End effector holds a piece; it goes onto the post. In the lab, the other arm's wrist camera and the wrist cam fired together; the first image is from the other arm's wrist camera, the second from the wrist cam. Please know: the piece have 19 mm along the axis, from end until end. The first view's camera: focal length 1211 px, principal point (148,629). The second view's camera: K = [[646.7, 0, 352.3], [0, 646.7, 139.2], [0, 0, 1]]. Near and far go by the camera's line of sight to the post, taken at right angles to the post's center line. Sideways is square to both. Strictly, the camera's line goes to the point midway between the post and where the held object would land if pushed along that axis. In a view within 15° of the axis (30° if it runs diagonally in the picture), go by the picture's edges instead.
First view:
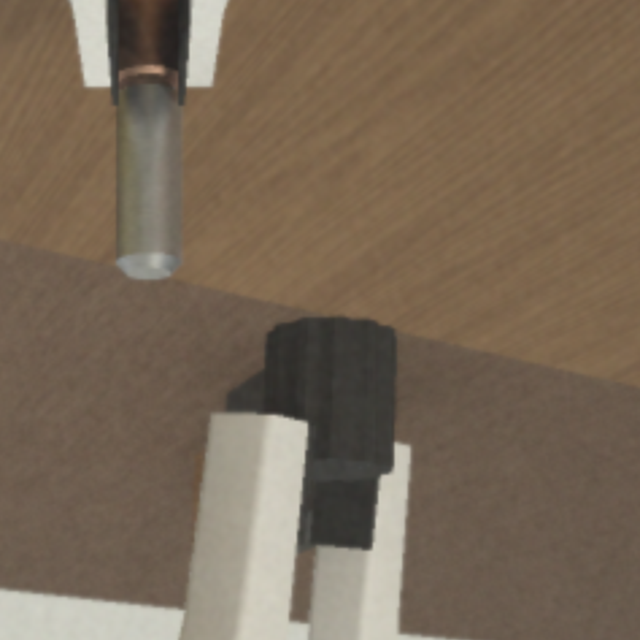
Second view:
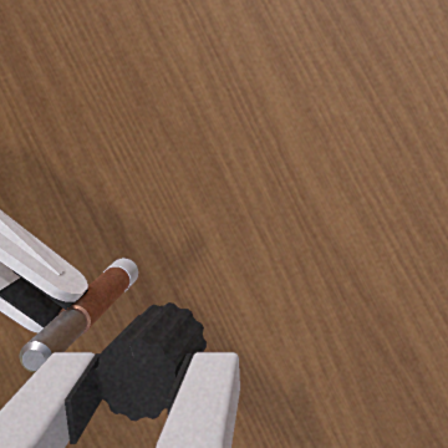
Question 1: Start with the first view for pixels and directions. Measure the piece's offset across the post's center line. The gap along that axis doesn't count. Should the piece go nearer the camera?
Yes

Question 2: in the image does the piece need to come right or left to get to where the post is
left

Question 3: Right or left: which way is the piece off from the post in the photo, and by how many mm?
Right, 23.7 mm

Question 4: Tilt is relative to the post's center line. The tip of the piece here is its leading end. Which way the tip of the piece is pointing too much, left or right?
It points too much to the right.

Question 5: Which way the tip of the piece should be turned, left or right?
It should be turned to the left.

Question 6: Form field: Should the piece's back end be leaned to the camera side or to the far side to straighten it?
The back end should be leaned 4° to the far side.

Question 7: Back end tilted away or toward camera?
toward
